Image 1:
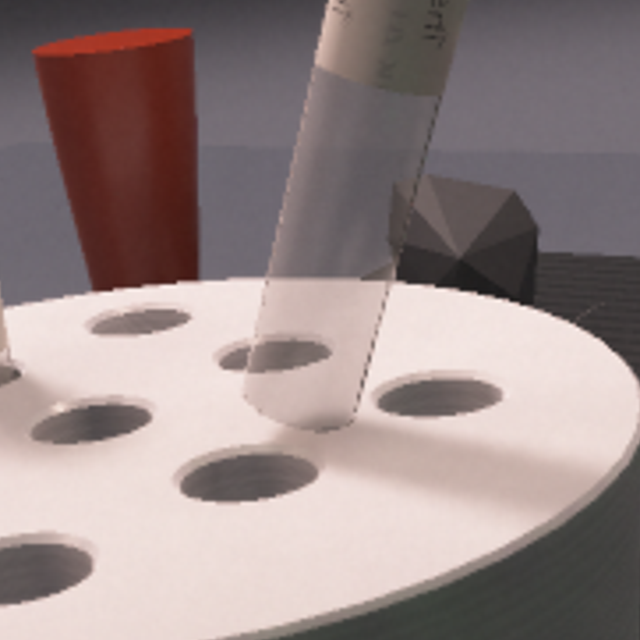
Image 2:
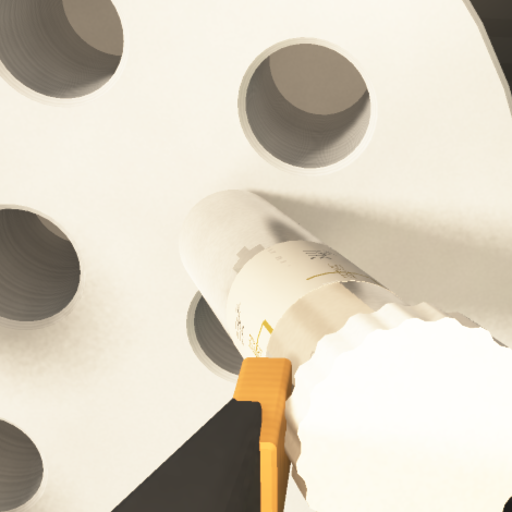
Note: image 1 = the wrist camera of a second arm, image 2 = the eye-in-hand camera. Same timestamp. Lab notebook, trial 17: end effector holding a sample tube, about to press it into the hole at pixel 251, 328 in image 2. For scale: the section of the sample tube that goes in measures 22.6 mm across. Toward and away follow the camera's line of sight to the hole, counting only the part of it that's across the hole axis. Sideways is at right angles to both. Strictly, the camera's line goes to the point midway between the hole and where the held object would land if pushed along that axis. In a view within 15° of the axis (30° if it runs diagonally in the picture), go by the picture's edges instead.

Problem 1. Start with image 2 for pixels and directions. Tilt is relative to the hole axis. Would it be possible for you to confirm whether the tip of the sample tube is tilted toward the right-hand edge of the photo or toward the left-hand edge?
It is tilted toward the left-hand edge.
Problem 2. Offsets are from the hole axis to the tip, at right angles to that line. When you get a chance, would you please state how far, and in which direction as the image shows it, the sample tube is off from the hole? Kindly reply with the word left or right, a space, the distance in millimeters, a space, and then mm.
left 9 mm
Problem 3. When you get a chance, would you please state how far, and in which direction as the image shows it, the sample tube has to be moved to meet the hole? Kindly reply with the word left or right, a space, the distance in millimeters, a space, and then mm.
right 9 mm
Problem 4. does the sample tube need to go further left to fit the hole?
no
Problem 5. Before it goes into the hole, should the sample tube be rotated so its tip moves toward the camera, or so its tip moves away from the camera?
It should be rotated so its tip moves toward the camera.
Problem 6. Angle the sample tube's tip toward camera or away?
toward
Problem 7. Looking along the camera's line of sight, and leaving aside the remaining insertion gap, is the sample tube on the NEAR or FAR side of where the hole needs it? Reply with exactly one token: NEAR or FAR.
NEAR
